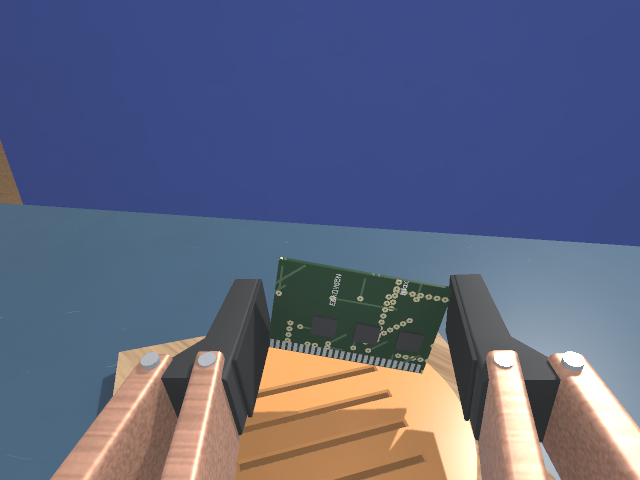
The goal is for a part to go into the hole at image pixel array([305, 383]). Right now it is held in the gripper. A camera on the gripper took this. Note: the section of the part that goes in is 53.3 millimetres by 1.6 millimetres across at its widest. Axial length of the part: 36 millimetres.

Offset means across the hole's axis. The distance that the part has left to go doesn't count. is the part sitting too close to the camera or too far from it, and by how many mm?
too close to the camera, 2 mm
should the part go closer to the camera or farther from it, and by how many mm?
farther from the camera, 2 mm
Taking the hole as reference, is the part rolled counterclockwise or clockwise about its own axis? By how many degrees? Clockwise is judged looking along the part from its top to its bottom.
clockwise, 21°
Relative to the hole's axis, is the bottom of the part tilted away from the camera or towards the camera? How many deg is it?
away, 1°
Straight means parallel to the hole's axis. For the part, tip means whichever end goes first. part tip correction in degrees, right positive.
9
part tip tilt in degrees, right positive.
-9
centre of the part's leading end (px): [344, 359]
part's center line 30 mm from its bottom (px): [362, 288]
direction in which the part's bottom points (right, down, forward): [-0.15, 0.86, 0.49]
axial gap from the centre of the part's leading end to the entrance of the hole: 14 mm
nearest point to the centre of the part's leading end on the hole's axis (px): [304, 353]
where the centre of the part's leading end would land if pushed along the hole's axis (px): [344, 388]
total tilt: 9°
